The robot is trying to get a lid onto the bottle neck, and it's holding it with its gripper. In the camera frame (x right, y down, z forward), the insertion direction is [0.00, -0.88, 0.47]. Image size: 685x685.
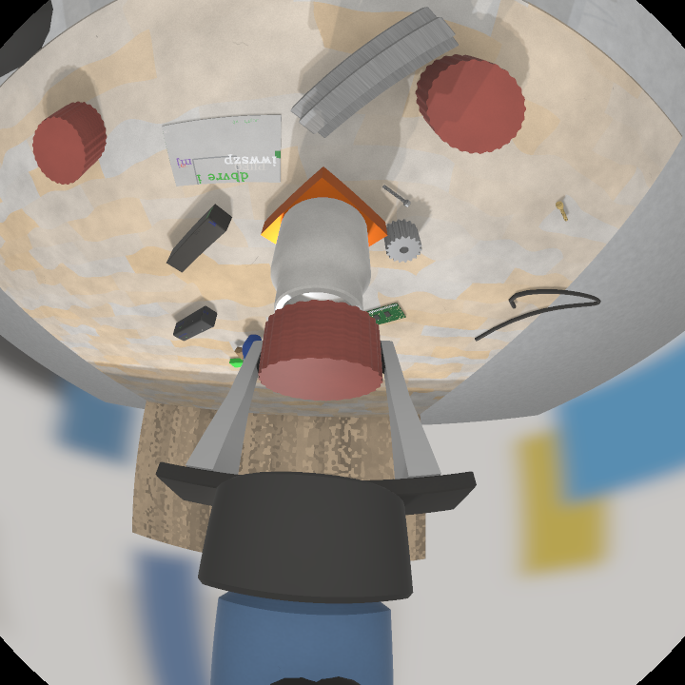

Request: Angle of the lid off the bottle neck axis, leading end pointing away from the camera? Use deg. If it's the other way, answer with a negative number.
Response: 0
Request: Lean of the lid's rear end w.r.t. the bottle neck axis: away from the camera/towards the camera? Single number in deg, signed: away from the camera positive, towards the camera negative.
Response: 0
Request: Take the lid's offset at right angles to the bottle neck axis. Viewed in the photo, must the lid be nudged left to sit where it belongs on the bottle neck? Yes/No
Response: Yes
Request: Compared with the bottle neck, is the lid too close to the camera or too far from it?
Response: Too close
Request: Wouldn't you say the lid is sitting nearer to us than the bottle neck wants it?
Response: Yes
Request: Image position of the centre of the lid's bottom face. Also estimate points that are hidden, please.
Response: [322, 333]
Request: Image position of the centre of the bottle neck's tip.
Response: [318, 315]
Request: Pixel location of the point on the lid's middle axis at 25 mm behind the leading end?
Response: [320, 377]
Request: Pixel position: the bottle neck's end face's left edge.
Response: [275, 313]
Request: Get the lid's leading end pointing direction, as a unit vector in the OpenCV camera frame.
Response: [0.00, -0.88, 0.47]
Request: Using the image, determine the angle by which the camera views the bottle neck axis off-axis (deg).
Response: 57 degrees
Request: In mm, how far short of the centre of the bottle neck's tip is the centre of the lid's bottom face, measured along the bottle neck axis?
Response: 21 mm
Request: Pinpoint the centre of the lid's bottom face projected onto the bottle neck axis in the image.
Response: [316, 344]
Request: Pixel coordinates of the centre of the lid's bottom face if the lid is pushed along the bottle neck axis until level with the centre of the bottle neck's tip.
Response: [323, 302]
